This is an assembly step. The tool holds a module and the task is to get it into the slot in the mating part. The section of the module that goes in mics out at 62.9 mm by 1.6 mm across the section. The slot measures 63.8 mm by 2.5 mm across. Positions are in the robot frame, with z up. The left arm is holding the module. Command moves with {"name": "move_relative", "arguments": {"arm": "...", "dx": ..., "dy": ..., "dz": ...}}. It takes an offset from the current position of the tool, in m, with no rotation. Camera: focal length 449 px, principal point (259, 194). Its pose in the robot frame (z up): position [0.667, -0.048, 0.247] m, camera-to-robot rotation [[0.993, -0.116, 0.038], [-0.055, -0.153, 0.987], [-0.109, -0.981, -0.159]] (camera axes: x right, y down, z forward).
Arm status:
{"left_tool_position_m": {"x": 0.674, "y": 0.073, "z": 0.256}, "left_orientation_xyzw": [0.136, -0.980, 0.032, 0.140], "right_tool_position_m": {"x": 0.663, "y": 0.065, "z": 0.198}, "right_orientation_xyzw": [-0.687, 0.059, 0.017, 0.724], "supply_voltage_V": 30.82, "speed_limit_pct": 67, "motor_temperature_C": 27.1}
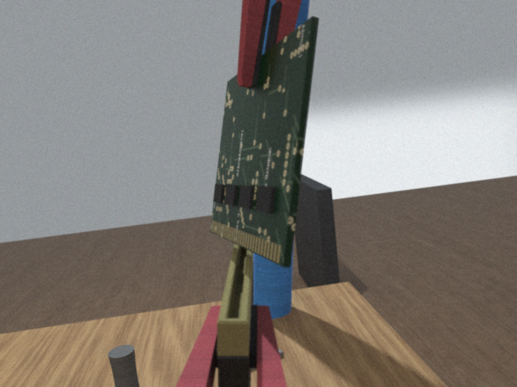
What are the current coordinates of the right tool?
{"x": 0.663, "y": 0.065, "z": 0.198}
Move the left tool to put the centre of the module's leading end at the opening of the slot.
{"name": "move_relative", "arguments": {"arm": "left", "dx": -0.001, "dy": 0.000, "dz": -0.006}}
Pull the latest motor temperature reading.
27.1 C
